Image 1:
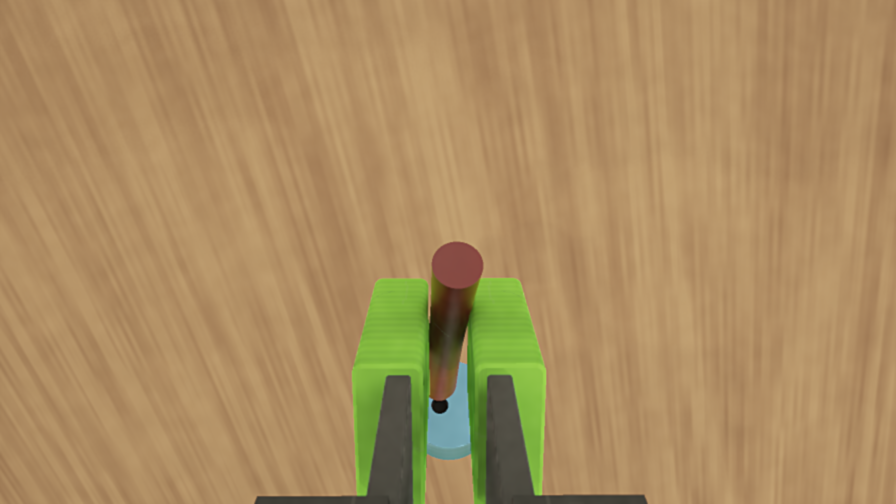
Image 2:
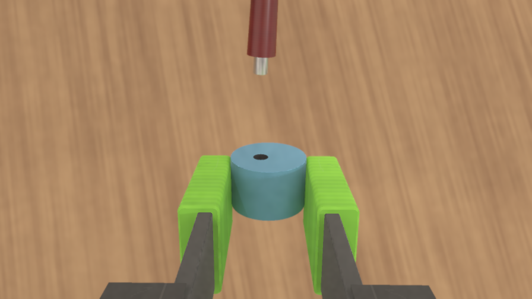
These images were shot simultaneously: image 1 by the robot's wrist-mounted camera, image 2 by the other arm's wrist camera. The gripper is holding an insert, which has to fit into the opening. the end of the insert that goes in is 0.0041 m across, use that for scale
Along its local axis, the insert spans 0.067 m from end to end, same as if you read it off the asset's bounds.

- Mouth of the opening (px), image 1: [439, 405]
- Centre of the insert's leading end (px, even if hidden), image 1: [437, 389]
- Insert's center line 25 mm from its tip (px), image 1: [443, 354]
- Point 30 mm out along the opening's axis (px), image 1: [438, 370]
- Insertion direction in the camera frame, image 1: [0.00, 0.44, 0.90]
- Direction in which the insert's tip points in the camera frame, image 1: [-0.06, 0.44, 0.90]
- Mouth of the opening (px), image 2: [260, 157]
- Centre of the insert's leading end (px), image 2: [260, 73]
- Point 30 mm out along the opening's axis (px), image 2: [261, 59]
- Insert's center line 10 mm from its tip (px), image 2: [262, 36]
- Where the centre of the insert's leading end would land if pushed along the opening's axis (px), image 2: [260, 161]
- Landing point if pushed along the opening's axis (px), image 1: [438, 418]
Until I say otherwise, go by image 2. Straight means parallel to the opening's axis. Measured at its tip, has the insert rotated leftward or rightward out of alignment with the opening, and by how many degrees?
Leftward, 3°
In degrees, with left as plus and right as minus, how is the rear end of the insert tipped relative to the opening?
-3°
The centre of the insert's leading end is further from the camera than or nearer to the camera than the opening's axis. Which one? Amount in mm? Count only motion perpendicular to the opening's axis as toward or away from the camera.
4 mm nearer
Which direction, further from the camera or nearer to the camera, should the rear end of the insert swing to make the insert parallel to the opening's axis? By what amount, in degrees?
0°
